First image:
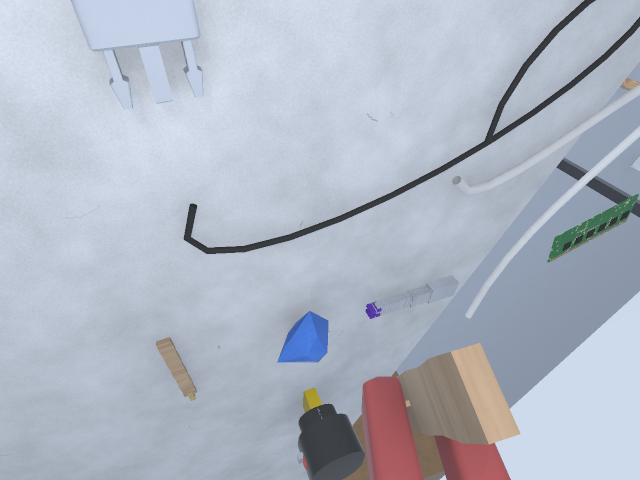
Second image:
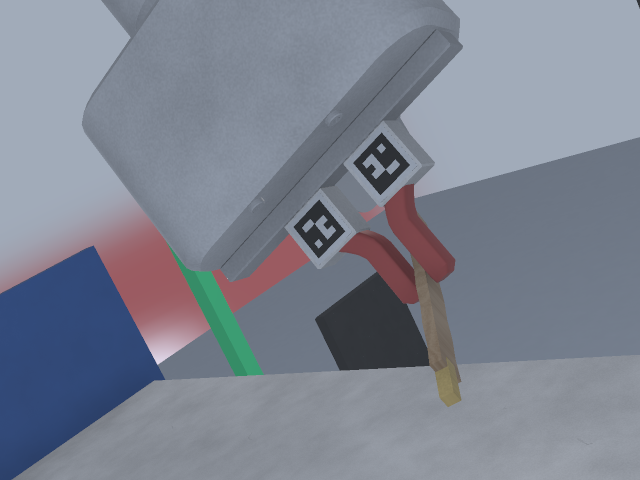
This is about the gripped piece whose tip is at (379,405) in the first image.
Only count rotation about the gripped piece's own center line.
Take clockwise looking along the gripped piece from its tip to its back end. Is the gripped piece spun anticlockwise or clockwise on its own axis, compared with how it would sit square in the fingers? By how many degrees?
Clockwise, 16°
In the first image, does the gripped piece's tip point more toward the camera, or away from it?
Away
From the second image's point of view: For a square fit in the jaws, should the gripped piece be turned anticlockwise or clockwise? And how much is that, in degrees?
Anticlockwise, 16°
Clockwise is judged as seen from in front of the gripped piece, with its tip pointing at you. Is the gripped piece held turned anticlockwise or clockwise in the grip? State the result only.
Clockwise
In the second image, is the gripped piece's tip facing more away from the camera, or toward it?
Toward
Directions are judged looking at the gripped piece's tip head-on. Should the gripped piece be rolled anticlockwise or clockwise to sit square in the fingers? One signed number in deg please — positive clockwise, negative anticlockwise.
-16
